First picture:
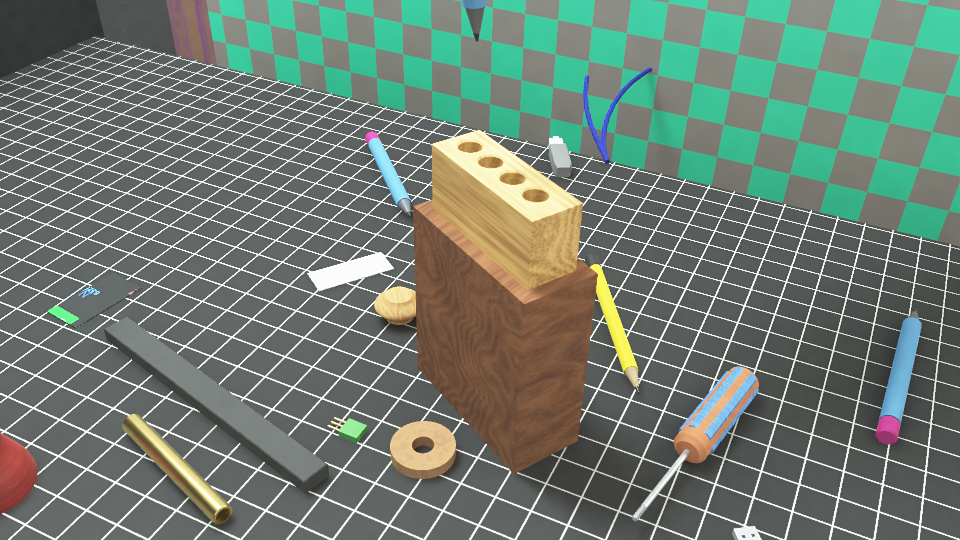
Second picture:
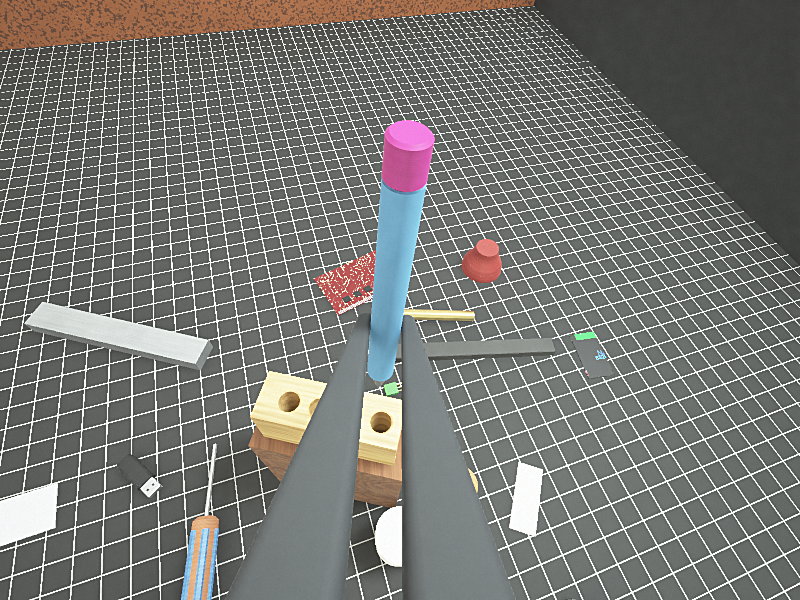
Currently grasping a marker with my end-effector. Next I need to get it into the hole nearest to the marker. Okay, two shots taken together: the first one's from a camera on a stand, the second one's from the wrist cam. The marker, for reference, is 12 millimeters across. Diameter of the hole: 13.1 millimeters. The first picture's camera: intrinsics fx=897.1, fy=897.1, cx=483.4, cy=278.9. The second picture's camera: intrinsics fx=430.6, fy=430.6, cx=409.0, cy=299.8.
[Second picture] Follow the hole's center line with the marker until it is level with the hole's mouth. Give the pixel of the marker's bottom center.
(377, 424)
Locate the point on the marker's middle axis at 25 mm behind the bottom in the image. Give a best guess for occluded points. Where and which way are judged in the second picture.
(381, 362)
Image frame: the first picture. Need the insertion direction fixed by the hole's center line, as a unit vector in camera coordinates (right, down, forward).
[-0.02, 0.80, 0.60]
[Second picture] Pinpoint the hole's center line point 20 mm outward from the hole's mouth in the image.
(381, 410)
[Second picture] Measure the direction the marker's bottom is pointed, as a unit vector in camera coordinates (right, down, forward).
[-0.11, 0.60, 0.79]
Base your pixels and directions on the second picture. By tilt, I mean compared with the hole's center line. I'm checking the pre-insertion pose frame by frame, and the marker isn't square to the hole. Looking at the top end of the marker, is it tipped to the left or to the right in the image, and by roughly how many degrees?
To the right, about 3°
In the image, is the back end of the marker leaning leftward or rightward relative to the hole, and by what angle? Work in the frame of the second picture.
Rightward, 3°
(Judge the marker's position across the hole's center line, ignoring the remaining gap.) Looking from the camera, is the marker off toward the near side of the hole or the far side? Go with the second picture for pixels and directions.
Near side
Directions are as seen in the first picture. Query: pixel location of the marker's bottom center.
(476, 41)
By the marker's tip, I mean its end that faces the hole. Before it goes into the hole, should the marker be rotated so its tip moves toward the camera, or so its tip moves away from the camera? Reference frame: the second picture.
It should be rotated so its tip moves away from the camera.
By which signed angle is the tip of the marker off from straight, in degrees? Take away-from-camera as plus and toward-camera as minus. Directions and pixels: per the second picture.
-3°
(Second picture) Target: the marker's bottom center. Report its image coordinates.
(378, 387)
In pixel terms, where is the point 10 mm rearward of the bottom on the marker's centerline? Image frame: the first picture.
(475, 21)
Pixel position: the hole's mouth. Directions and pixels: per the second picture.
(380, 421)
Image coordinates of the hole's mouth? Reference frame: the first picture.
(470, 146)
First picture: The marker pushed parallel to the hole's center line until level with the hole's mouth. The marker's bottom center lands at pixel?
(475, 146)
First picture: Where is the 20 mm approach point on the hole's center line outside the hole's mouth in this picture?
(470, 111)
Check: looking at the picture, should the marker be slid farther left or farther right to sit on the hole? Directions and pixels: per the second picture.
Farther right
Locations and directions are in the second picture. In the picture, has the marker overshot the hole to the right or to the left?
It has overshot to the left.
